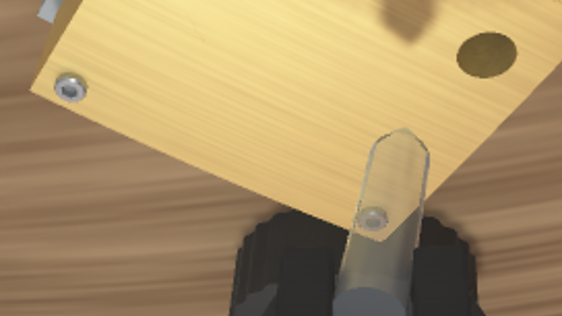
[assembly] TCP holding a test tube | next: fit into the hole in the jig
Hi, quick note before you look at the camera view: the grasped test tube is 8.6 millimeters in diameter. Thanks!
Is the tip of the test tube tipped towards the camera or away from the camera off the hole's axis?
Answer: away

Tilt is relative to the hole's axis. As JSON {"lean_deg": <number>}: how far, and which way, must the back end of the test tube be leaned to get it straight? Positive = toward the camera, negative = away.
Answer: {"lean_deg": -17}

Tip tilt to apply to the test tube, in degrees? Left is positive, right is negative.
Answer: +6°

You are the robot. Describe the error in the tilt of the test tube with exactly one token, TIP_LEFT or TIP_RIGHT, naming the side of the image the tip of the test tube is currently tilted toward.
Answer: TIP_RIGHT

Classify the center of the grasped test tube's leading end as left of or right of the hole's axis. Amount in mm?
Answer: left, 13.7 mm

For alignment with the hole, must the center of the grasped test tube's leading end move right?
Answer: yes
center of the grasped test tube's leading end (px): (404, 132)
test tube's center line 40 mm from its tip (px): (371, 298)
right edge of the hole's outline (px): (517, 51)
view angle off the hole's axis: 41°
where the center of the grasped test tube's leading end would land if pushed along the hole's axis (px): (400, 66)
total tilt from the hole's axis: 18°
